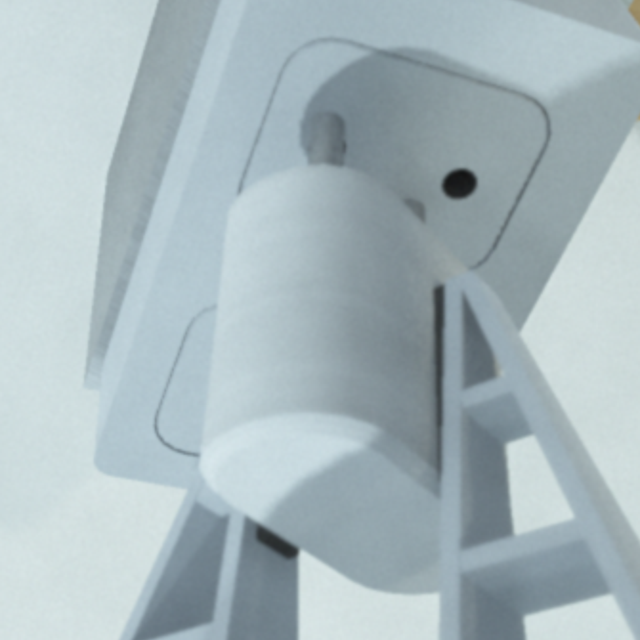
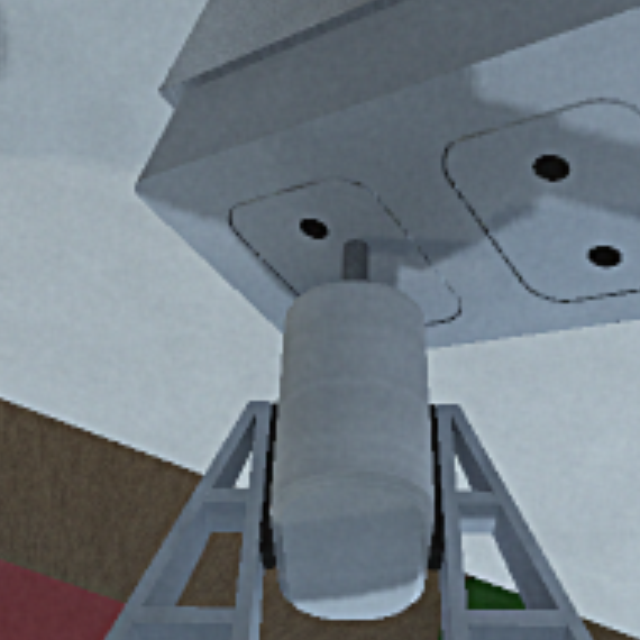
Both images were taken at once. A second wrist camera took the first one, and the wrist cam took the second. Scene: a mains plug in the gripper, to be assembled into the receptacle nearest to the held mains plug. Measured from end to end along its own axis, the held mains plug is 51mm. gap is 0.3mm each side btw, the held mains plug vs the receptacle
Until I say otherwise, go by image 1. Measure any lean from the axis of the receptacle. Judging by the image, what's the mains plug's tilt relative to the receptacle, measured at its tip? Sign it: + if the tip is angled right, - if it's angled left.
10.4°

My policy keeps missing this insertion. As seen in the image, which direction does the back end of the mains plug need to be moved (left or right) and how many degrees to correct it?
Right, 10.4 degrees

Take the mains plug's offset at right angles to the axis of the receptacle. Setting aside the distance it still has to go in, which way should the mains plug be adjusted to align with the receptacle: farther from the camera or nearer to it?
Farther

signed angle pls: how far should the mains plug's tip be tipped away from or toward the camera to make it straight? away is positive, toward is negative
+13.6°

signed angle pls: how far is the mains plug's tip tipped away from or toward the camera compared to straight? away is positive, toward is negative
-13.6°

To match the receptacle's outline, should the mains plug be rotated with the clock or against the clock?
against

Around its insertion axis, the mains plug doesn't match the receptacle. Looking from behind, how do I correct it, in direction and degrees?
Counter-clockwise by 34.2°
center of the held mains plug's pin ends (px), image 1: [370, 165]
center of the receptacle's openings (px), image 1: [394, 166]
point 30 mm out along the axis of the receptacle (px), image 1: [431, 301]
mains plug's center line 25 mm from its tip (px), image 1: [368, 320]
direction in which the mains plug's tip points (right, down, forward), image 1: [0.00, -0.78, 0.63]
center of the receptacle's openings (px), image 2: [346, 265]
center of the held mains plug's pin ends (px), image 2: [355, 288]
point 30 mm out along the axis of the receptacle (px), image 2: [293, 418]
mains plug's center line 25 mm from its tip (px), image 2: [353, 406]
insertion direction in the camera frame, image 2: [0.26, -0.83, 0.49]
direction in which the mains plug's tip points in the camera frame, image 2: [0.00, -0.78, 0.63]
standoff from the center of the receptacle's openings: 2.0 mm
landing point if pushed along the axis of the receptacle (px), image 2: [358, 279]
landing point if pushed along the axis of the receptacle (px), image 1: [368, 158]

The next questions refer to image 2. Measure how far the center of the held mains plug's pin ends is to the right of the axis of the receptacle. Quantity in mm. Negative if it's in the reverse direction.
2.7

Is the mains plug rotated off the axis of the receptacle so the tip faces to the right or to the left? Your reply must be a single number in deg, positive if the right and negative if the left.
-12.6

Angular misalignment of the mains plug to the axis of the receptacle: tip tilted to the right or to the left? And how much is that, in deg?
12.6° left
